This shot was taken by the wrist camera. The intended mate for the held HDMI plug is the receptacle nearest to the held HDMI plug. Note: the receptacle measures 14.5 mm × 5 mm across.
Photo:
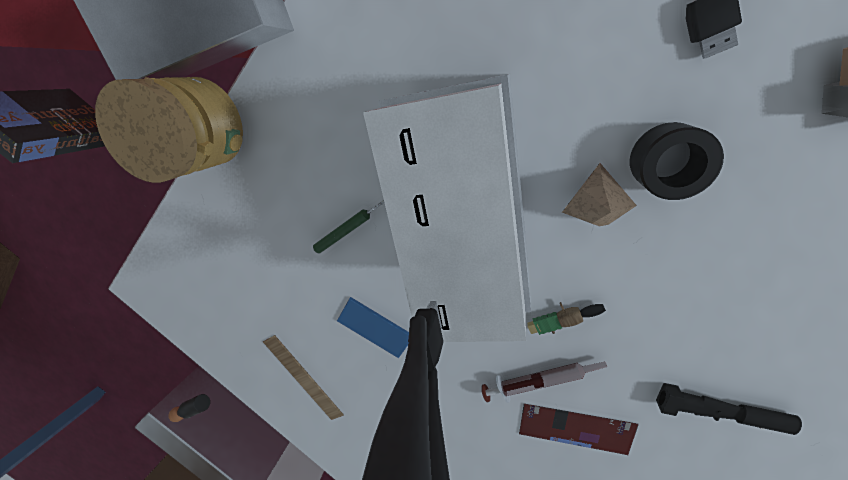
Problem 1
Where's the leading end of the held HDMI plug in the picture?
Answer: [434, 313]
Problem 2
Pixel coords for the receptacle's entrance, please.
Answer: [442, 317]
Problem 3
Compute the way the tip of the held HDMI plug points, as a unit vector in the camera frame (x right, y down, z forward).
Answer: [0.22, -0.42, 0.88]
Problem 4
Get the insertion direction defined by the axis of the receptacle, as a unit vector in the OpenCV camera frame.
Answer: [0.22, -0.40, 0.89]
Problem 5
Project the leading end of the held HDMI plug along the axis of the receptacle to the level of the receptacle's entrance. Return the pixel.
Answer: [438, 301]
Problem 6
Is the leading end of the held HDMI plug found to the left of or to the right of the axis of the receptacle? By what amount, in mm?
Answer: left, 3.9 mm
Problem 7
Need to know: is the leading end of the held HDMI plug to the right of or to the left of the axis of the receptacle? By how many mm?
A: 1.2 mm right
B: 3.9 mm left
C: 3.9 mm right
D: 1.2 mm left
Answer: B
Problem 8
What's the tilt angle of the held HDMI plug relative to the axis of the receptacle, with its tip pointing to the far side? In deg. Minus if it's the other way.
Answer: -1
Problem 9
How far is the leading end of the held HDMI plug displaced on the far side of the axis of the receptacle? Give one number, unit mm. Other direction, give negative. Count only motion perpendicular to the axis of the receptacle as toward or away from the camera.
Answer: -8.2
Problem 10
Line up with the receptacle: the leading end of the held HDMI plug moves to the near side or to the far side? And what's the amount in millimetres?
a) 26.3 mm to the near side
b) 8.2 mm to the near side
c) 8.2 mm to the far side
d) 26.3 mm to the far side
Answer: c
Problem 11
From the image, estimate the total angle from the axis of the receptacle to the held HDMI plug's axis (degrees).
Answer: 1°
